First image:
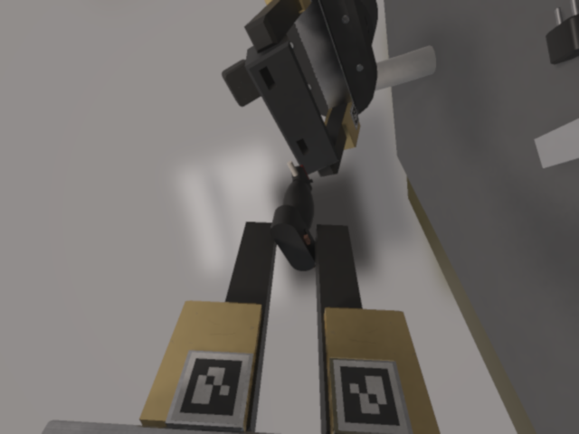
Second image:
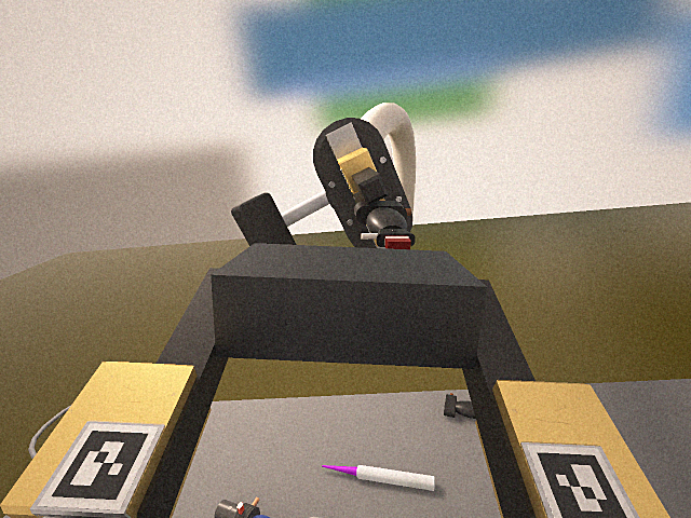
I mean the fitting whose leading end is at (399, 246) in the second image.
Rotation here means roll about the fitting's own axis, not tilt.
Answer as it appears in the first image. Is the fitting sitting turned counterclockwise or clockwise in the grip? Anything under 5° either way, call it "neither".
counterclockwise

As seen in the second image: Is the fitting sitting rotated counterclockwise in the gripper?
no

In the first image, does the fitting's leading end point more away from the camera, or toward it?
away
